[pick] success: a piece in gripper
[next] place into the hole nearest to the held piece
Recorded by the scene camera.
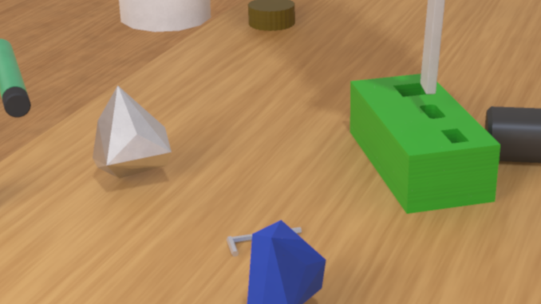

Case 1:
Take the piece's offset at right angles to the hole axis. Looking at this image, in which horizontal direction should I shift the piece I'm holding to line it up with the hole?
To the right.
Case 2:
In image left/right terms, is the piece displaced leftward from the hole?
Yes
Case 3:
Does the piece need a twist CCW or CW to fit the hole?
It needs a 7° twist CCW.
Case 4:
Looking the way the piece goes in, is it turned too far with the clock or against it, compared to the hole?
With it
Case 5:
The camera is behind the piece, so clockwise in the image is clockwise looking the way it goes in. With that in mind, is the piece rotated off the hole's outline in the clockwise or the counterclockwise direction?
It's rotated off in the clockwise direction.
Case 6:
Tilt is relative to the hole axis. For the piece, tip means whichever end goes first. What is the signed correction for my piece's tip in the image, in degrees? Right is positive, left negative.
2°
